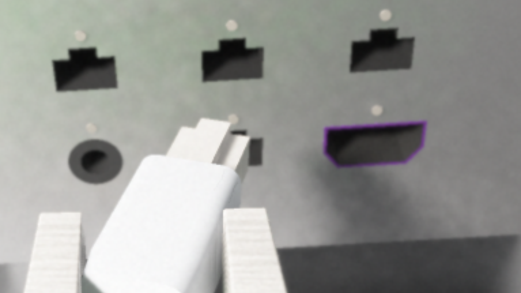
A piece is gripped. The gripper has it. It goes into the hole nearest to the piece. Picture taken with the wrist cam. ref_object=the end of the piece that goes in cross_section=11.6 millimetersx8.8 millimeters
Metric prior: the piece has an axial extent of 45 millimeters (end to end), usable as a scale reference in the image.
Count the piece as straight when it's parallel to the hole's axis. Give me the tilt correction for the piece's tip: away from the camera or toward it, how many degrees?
Toward the camera, 5°
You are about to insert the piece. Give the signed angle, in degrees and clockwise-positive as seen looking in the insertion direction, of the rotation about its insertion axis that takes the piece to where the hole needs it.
-3°
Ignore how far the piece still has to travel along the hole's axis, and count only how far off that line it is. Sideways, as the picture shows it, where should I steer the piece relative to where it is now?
Further right
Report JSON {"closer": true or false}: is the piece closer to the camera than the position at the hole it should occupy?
{"closer": true}
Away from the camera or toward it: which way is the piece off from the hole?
toward
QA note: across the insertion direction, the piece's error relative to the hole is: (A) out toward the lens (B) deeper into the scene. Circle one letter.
A
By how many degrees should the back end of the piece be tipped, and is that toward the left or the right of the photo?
18°, toward the right.
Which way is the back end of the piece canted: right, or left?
It's canted left.
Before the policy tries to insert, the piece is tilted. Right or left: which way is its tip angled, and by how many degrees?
Right, 18 degrees
